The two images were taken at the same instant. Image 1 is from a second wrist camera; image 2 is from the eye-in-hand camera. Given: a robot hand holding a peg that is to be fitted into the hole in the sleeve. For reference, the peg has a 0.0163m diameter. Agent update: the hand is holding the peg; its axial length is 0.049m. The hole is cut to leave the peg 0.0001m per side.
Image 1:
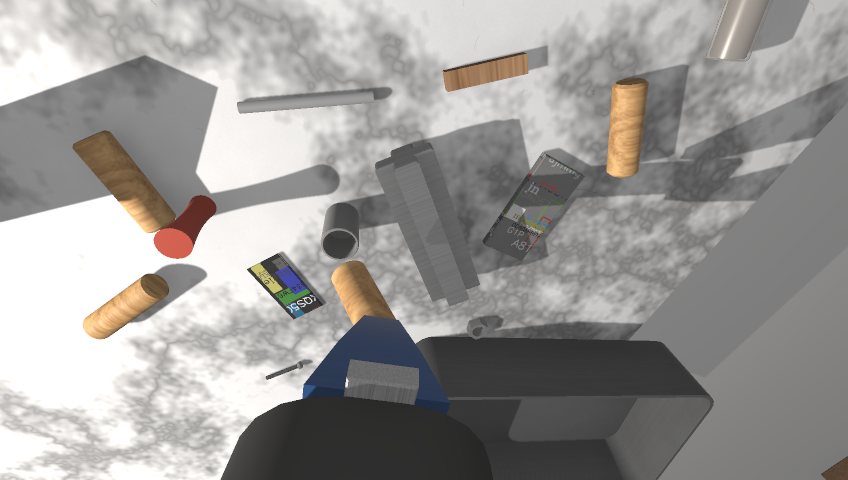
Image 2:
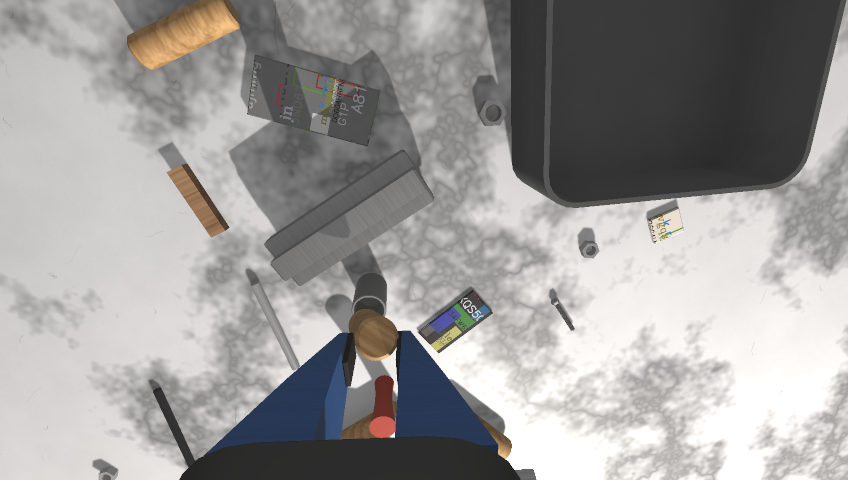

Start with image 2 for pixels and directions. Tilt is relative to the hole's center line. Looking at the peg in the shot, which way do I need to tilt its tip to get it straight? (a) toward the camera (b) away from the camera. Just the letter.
a

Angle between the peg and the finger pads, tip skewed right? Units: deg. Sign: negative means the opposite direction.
-13

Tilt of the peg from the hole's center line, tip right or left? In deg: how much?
Left, 6°

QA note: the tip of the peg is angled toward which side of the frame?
Left

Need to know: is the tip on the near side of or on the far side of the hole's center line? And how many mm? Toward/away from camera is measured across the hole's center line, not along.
Near side, 5 mm
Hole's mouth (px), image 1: [339, 244]
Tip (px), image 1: [347, 271]
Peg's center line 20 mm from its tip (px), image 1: [365, 304]
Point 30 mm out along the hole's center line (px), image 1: [336, 280]
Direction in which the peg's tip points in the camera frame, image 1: [-0.48, -0.65, 0.59]
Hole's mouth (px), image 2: [368, 310]
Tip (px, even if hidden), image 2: [365, 325]
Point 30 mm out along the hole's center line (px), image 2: [365, 341]
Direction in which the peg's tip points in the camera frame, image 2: [-0.23, 0.11, 0.97]
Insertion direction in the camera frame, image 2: [-0.07, -0.33, 0.94]
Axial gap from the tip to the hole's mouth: 23 mm
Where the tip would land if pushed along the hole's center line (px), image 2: [368, 303]
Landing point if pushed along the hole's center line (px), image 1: [349, 245]

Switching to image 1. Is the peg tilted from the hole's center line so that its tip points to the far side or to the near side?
Near side

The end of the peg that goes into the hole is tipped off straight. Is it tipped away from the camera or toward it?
toward

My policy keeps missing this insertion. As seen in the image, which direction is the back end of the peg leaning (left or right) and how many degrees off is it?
Right, 24 degrees

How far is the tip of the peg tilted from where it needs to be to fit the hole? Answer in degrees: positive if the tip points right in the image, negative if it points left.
-24°
